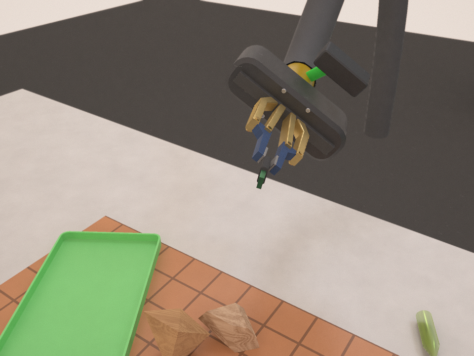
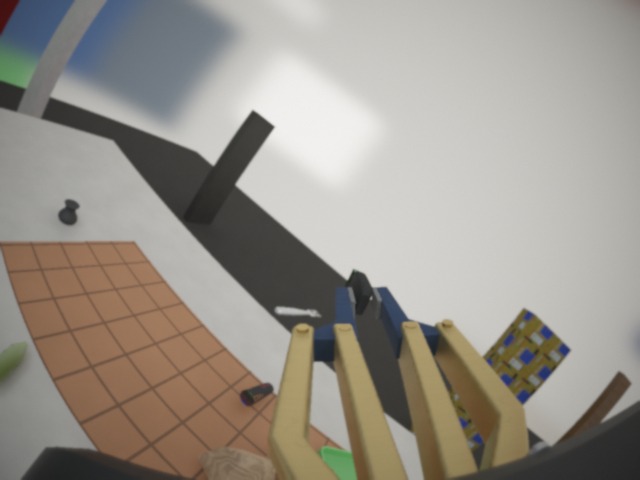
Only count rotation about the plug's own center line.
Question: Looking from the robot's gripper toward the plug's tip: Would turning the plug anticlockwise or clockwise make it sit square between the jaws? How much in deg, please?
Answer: 23° anticlockwise
